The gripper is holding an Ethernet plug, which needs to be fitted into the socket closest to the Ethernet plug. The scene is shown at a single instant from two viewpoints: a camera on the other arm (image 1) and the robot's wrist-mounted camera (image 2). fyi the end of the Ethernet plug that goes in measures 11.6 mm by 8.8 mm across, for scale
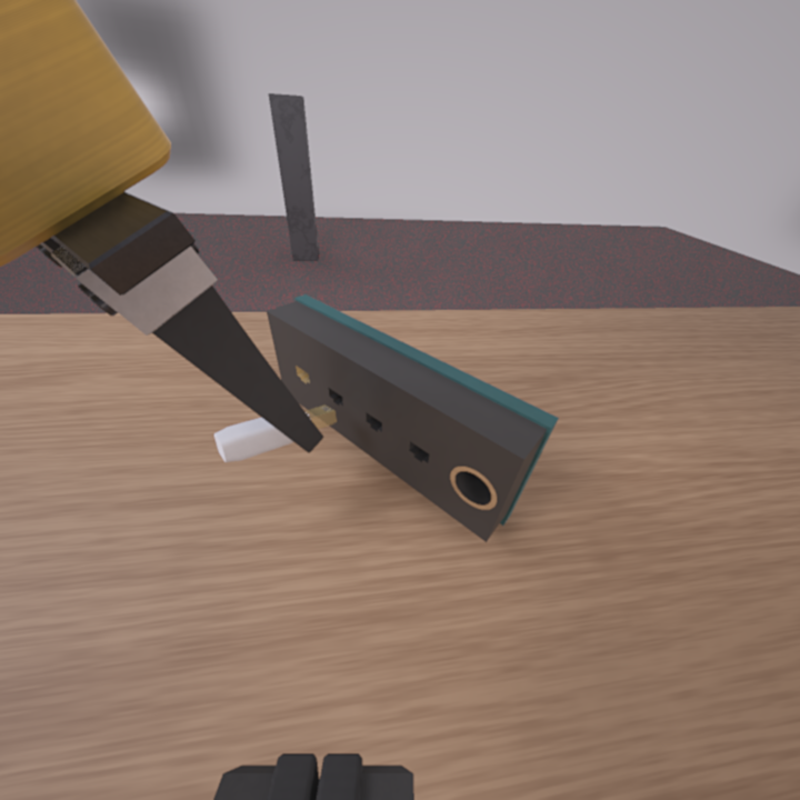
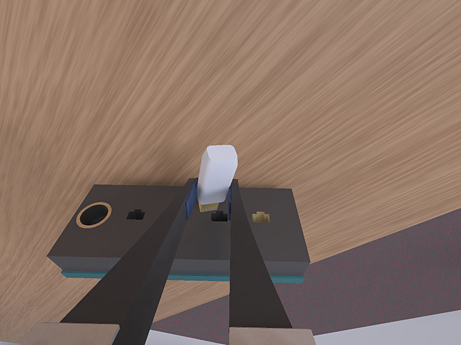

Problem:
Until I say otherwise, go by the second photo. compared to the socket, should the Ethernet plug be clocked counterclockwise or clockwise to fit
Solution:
clockwise

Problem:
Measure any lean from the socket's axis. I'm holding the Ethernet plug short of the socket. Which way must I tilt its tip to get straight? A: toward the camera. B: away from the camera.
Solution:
A

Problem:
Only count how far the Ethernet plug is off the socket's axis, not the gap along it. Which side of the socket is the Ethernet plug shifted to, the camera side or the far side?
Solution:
The far side, 1.9 mm.

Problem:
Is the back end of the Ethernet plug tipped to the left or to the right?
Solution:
right

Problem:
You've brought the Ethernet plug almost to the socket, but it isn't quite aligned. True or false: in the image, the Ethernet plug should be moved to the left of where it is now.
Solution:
False

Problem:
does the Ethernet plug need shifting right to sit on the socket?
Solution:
yes
